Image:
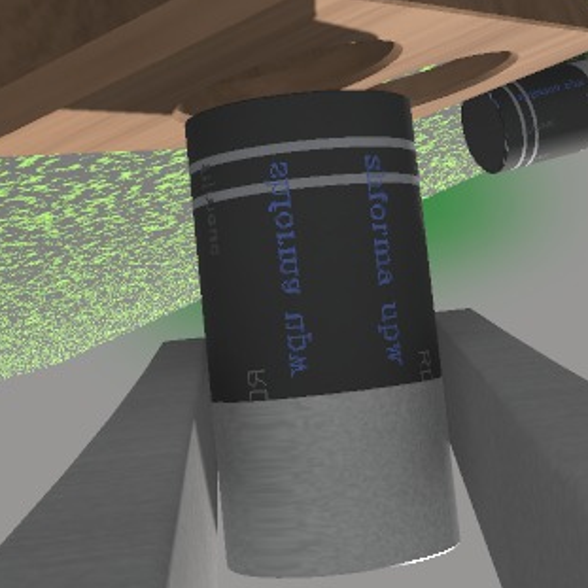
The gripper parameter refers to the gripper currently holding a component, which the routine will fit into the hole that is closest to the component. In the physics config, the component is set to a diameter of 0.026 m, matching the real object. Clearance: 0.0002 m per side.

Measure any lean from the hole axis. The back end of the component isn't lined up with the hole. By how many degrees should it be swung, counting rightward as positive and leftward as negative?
+11°

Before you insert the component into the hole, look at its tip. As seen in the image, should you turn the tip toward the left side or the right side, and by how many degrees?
The left side, 11 degrees

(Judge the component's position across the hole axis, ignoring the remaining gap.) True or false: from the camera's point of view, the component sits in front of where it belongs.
True

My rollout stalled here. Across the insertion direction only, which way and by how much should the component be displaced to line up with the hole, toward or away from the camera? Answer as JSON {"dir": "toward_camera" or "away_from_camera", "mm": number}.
{"dir": "away_from_camera", "mm": 2}
